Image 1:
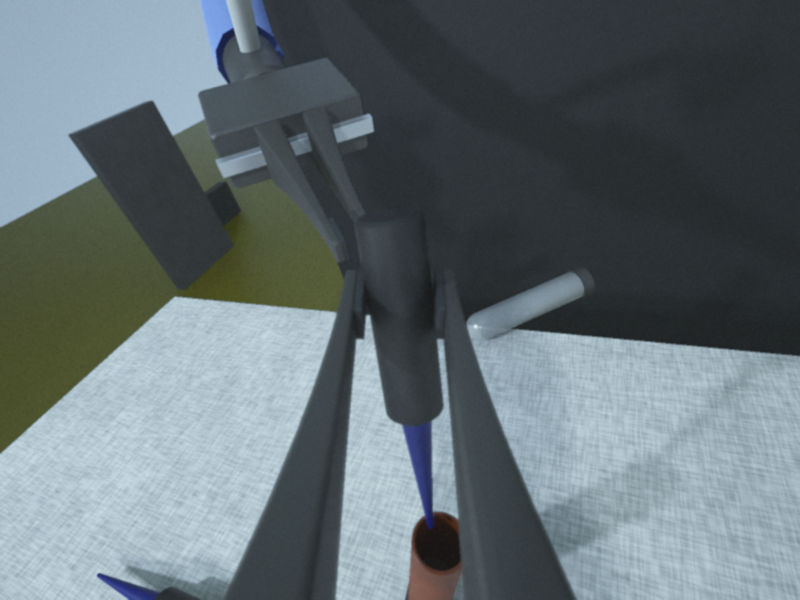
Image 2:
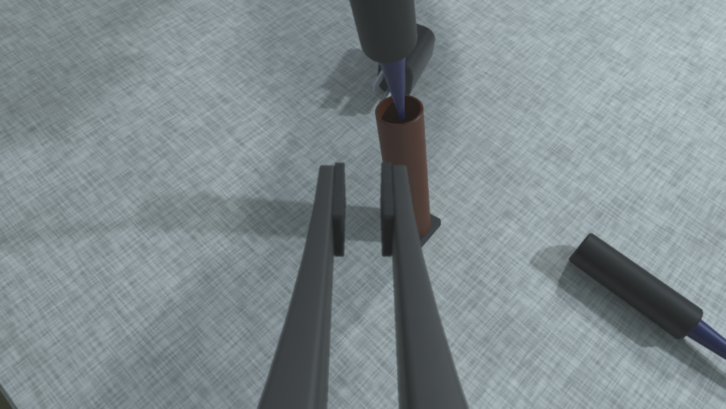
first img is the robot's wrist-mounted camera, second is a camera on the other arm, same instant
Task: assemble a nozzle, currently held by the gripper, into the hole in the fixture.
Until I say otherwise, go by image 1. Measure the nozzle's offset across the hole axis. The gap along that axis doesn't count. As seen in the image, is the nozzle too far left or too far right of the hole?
Too far left
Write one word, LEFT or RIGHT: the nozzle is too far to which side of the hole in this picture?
LEFT
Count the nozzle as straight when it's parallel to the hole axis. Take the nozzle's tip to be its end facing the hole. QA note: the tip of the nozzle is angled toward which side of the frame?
Right
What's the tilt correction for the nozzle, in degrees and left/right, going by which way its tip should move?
11.5° left
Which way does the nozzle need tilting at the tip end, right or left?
Left
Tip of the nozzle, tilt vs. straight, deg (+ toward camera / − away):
17.8°
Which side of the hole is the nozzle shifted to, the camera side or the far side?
The far side, 4.0 mm.
